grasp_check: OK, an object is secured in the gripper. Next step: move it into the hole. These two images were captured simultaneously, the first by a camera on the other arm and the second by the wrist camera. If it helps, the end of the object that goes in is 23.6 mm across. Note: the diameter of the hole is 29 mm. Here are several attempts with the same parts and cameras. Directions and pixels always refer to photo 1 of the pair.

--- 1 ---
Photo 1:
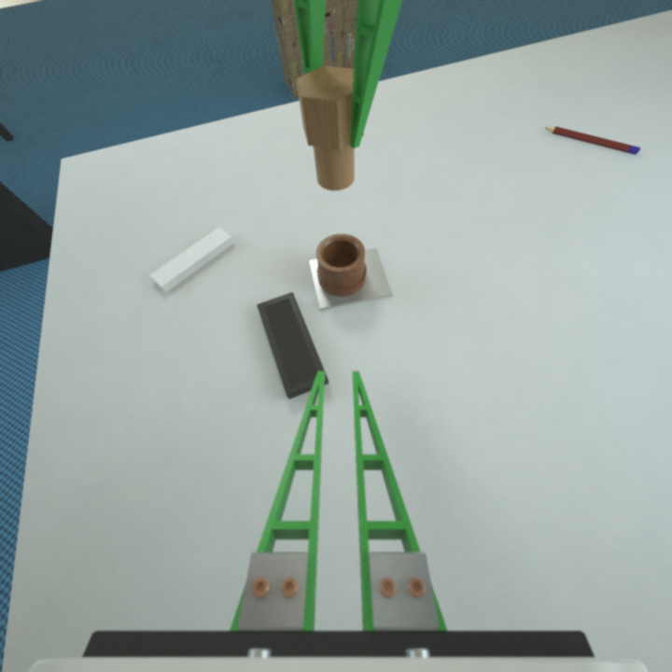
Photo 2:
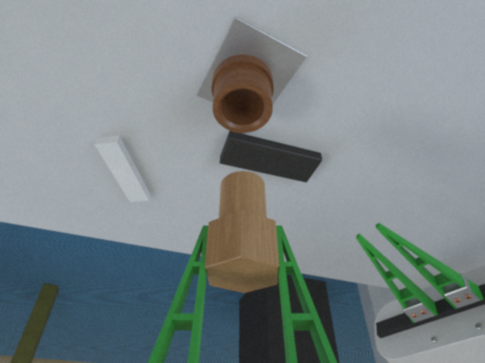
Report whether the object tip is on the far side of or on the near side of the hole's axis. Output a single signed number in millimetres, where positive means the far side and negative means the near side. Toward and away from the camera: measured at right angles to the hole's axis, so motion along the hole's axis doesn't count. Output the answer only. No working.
0.0
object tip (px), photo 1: (335, 178)
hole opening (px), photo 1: (340, 251)
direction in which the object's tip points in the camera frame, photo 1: [0.05, 0.47, 0.88]

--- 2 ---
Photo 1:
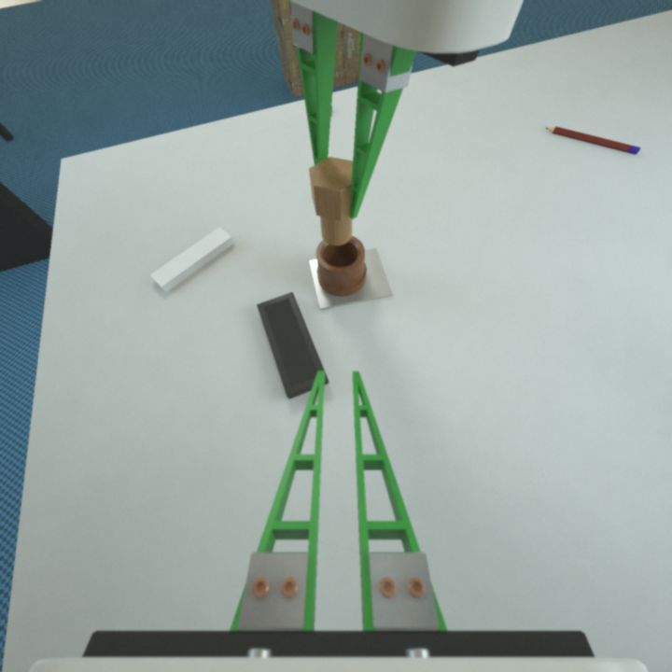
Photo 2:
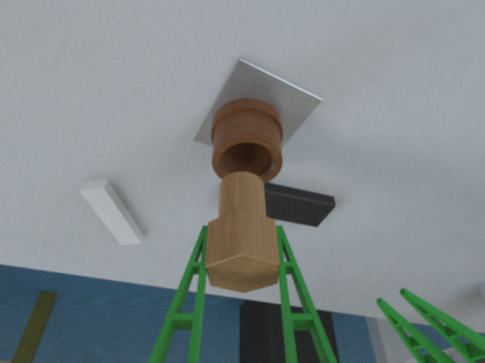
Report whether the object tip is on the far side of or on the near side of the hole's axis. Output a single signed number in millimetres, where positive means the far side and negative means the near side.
2.6
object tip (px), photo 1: (336, 233)
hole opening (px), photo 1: (340, 251)
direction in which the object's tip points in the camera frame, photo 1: [0.02, 0.47, 0.88]

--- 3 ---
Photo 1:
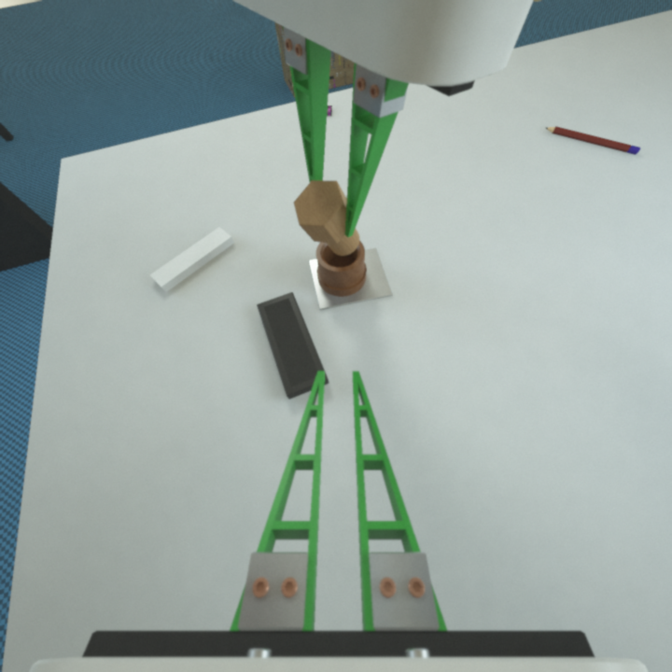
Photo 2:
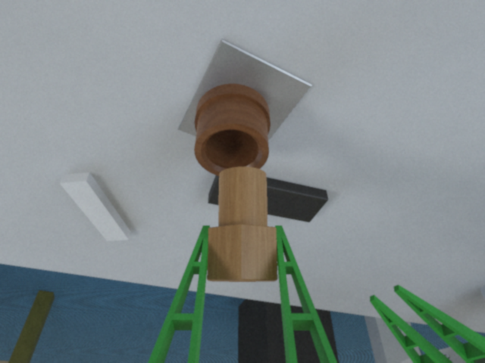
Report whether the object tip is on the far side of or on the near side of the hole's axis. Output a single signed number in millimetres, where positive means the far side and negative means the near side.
-4.4
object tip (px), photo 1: (344, 241)
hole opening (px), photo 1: (340, 251)
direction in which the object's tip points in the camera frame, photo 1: [0.35, 0.20, 0.92]
